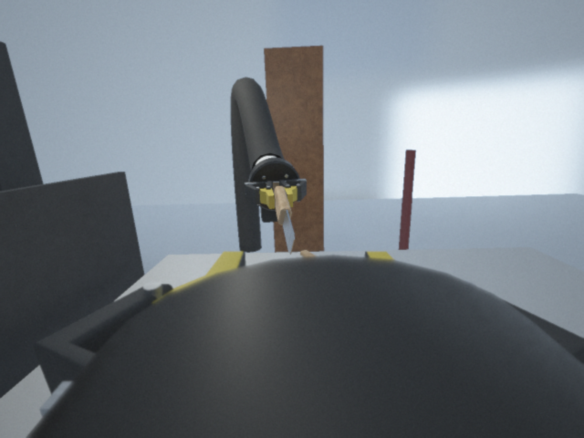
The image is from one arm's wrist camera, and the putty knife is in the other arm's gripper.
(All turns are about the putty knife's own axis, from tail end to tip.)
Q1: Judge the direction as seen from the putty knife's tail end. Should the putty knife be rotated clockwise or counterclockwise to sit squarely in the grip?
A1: clockwise
